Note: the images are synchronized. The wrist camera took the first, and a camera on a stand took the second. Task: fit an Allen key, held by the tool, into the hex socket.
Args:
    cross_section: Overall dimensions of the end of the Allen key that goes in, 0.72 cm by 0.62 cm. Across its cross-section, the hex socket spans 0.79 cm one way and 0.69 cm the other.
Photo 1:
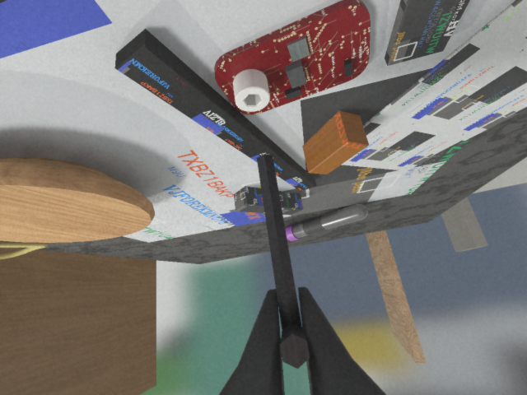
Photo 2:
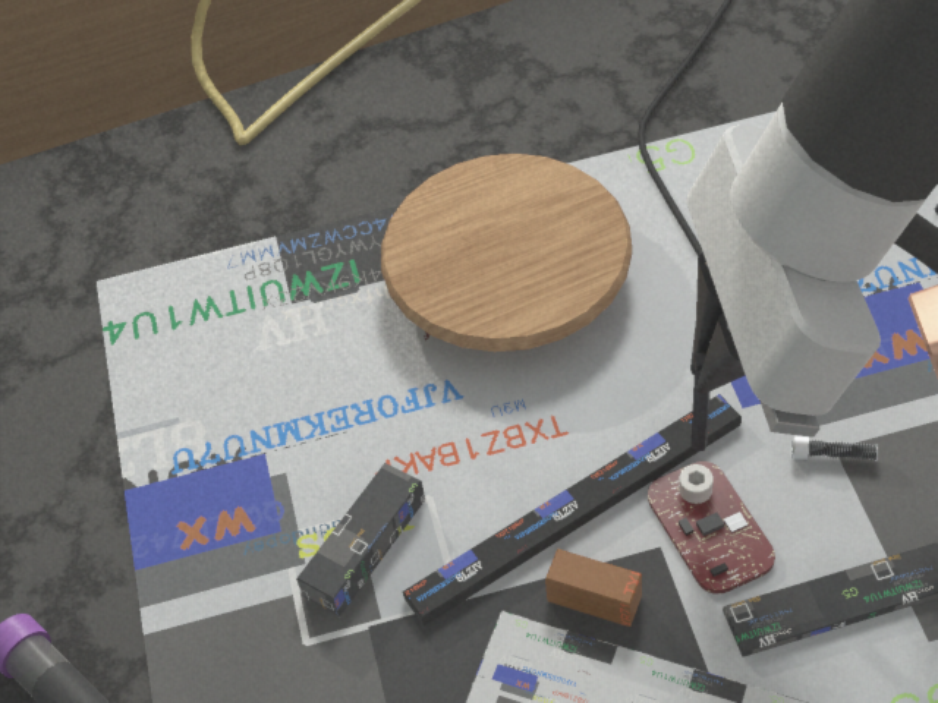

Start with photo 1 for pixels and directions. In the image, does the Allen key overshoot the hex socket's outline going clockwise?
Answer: Yes.
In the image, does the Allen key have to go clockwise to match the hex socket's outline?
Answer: No.
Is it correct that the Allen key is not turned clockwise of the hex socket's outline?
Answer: No
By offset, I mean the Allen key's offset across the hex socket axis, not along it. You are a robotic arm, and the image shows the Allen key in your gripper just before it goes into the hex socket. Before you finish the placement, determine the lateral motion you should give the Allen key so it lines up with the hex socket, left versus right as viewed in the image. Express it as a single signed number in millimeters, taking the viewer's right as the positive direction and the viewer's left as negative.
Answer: -1.2 mm
